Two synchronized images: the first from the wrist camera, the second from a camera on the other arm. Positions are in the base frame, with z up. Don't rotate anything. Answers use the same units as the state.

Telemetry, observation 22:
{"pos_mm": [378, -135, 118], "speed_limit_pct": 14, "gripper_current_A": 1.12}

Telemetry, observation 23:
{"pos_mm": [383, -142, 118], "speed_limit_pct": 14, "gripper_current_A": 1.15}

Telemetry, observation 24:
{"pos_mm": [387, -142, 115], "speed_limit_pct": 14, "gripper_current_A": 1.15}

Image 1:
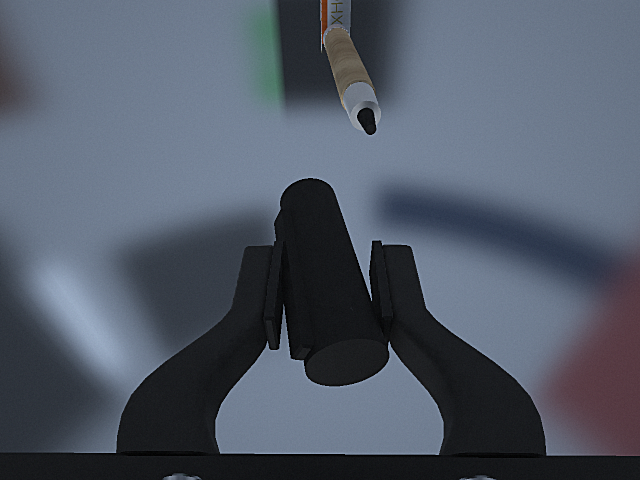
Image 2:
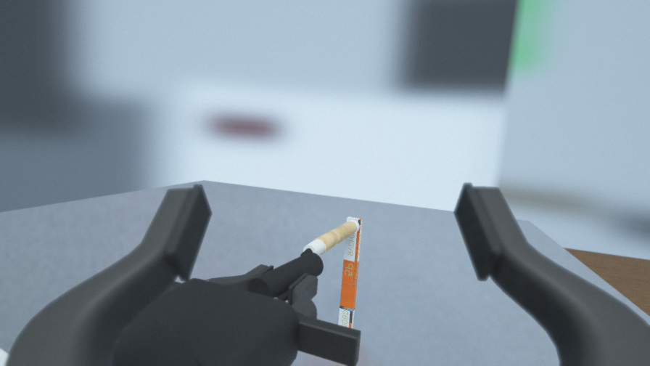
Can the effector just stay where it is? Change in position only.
[0, 0, 0]
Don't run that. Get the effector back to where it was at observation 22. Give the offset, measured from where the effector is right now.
[-9, 7, 3]
